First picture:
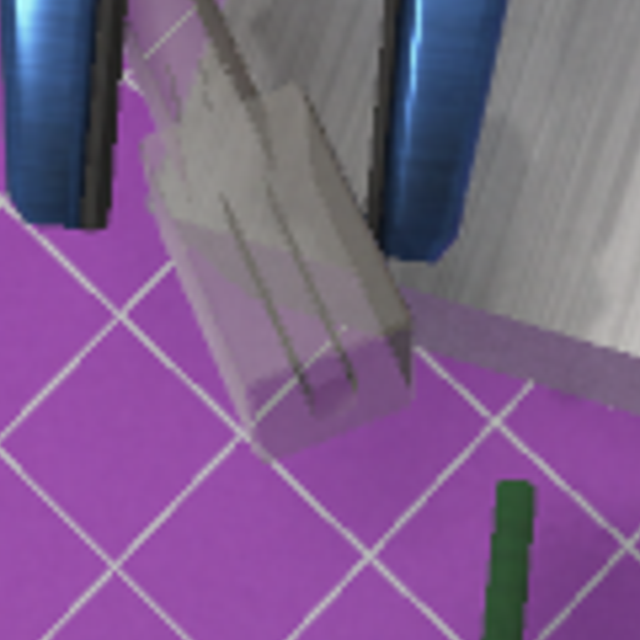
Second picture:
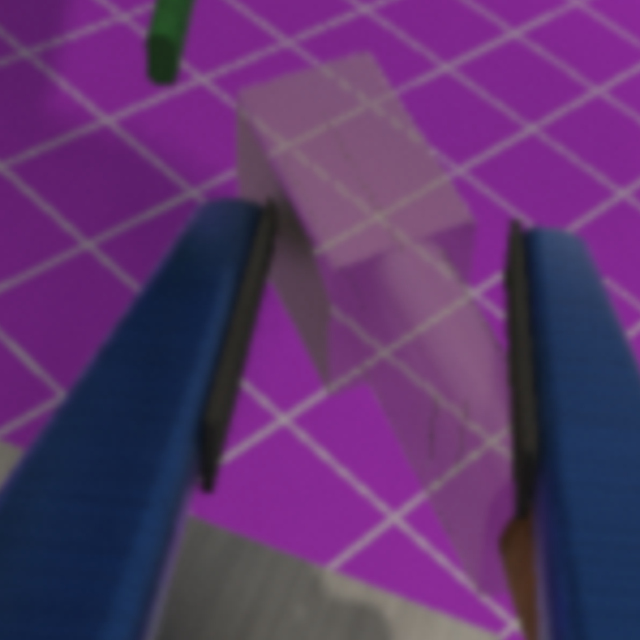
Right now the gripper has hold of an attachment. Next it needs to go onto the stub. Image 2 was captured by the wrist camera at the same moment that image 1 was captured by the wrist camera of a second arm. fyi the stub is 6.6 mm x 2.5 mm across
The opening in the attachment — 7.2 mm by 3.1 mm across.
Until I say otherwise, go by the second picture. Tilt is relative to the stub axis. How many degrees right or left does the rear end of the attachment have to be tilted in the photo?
28.8° left.
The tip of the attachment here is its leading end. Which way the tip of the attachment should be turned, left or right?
It should be turned to the right.
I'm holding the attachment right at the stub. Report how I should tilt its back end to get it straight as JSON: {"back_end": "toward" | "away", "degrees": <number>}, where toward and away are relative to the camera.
{"back_end": "away", "degrees": 9.5}
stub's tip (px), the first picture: [515, 499]
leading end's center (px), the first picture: [335, 397]
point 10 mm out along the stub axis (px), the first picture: [529, 358]
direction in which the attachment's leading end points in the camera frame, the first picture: [0.43, 0.85, -0.30]
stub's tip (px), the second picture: [161, 61]
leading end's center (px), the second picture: [302, 135]
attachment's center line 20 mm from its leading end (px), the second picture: [411, 328]
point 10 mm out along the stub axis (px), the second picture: [137, 161]
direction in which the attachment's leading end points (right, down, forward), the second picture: [-0.46, -0.61, 0.64]
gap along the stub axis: 5.9 mm
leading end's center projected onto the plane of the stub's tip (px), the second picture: [311, 77]
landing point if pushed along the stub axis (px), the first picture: [323, 482]
